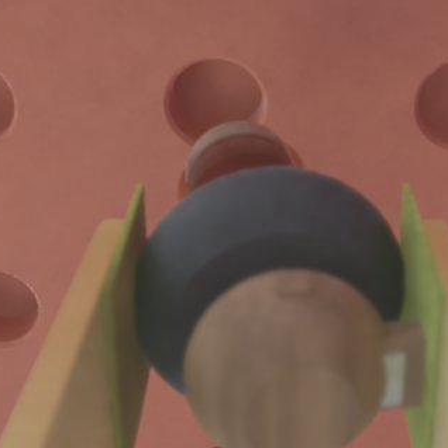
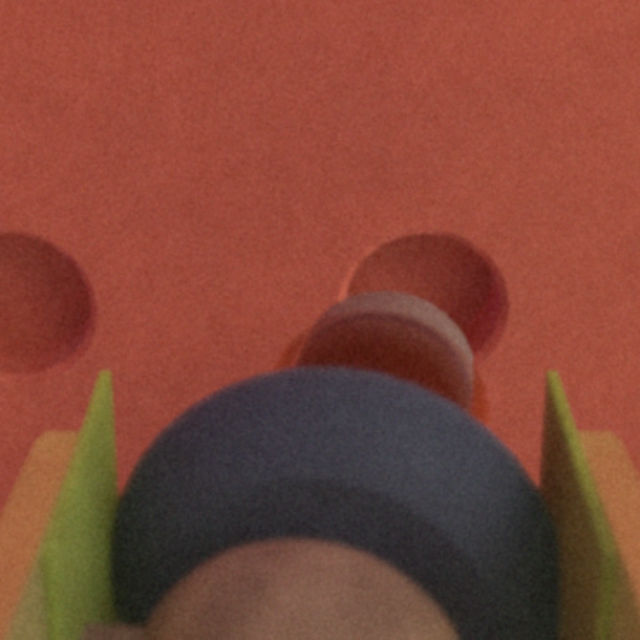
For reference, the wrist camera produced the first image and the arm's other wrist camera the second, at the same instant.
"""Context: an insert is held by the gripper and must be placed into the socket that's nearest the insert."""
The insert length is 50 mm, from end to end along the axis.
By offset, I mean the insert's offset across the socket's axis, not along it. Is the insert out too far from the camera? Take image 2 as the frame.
No

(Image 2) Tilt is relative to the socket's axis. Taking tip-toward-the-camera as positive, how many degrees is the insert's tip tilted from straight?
-1.7 degrees

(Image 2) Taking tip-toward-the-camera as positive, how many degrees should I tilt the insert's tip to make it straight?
1.7 degrees

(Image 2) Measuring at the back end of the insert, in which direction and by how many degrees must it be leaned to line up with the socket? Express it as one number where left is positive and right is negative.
-8.9°

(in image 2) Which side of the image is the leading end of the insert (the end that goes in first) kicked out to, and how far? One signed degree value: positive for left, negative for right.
-8.9°

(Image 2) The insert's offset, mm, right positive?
-3.9 mm

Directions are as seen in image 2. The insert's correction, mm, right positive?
3.9 mm

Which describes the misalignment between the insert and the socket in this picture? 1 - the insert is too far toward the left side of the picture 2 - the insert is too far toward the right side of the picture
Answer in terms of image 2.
1
